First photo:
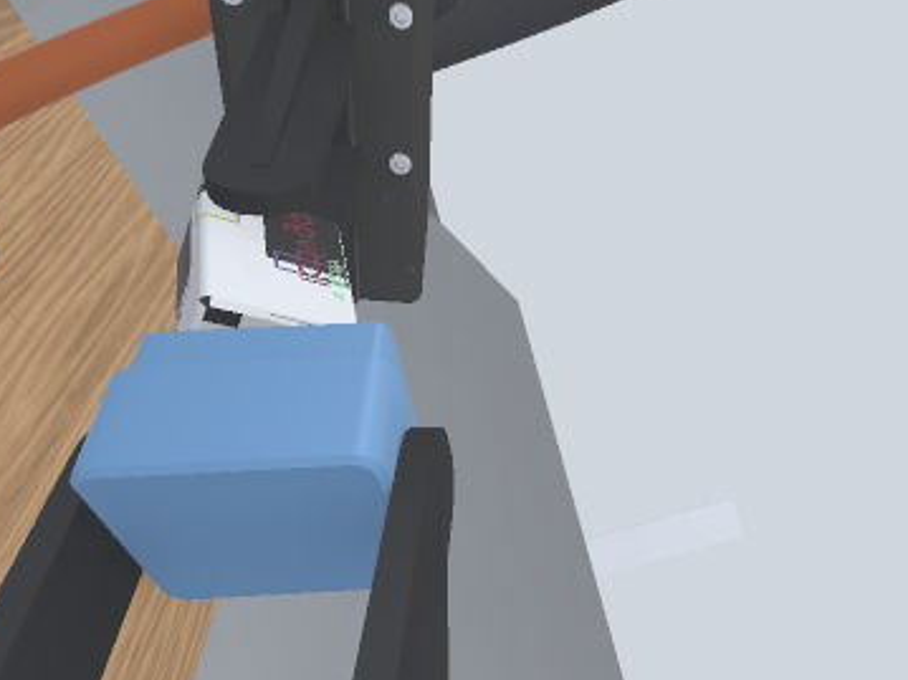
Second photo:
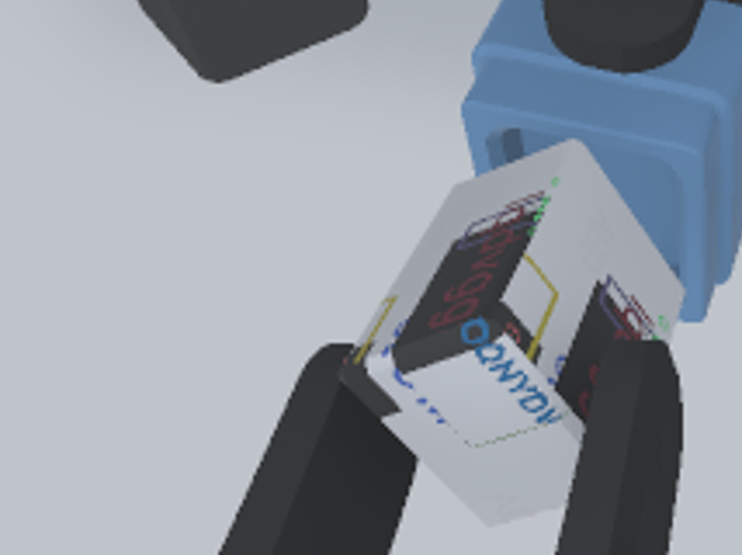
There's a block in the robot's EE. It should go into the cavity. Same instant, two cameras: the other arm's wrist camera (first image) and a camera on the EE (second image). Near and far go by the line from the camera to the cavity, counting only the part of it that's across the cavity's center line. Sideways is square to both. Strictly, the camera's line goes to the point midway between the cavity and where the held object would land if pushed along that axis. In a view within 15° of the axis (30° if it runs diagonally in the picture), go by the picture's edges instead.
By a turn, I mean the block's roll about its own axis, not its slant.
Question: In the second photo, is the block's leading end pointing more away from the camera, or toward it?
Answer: away
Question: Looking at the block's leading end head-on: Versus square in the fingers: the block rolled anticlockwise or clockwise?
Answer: clockwise
